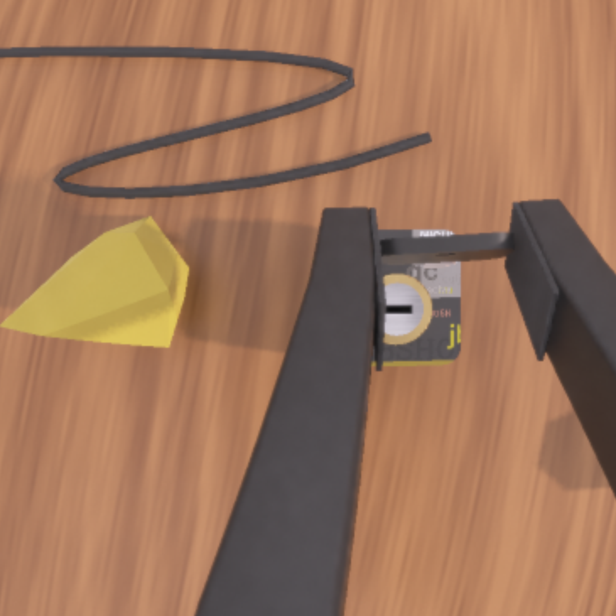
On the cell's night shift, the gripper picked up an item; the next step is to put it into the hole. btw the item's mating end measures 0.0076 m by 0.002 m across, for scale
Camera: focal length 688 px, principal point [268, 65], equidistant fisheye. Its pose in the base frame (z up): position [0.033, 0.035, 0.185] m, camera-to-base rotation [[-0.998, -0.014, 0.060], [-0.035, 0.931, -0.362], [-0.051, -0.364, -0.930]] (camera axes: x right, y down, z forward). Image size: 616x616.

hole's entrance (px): [397, 309]
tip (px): [438, 264]
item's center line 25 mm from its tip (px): [442, 255]
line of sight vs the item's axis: 4°
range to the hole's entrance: 17.9 cm
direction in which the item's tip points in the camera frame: [0.21, 0.35, 0.91]
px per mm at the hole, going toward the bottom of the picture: 3.9
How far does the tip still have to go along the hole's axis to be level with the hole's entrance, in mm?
Can't tell exactly from nearly end-on: roughly 0 to 12 mm. A side view would settle it.
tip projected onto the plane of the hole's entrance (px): [434, 266]
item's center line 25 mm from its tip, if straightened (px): [460, 253]
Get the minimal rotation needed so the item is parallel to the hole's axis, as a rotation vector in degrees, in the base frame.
[1, -9, 0]
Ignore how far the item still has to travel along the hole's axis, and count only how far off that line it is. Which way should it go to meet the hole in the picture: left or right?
Left
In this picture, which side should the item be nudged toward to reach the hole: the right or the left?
It should be nudged toward the left.
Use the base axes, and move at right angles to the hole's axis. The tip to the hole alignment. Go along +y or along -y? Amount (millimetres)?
+y, 11.1 mm
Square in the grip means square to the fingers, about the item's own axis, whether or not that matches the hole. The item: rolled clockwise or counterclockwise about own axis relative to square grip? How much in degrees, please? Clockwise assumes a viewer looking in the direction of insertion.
0°
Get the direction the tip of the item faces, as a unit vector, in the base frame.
[-0.16, -0.01, -0.99]
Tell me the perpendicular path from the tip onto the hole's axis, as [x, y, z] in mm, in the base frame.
[9.6, 11.1, 0.0]
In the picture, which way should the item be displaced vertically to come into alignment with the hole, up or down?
Down
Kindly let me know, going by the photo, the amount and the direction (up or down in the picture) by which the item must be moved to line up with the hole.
Down, 10.8 mm
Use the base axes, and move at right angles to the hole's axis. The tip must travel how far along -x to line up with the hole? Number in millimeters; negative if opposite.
-9.6
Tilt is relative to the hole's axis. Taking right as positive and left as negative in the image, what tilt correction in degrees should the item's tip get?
-9°
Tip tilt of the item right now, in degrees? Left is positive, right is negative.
-9°
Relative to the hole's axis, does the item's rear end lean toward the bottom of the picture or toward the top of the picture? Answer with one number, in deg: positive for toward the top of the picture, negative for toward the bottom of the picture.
0
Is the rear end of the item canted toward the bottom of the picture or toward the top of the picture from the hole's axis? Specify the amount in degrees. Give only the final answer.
0°
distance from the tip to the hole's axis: 14.7 mm
